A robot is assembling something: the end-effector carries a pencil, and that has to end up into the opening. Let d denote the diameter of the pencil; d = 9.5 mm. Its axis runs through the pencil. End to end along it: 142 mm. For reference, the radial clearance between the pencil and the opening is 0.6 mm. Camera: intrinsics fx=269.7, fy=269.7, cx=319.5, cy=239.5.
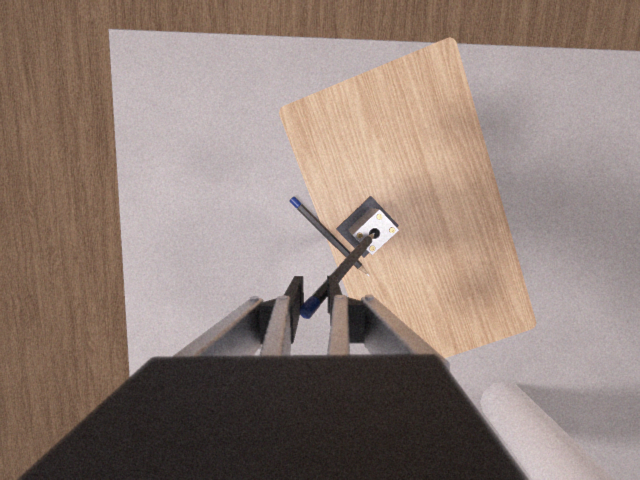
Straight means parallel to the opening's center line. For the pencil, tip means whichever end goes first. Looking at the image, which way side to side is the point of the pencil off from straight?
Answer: Right
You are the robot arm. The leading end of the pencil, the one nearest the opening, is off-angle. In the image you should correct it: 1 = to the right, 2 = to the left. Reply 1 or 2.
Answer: 2
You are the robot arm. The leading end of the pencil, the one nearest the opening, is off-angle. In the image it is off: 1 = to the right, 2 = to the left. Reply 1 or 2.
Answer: 1
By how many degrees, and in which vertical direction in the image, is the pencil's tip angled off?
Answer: 15° up
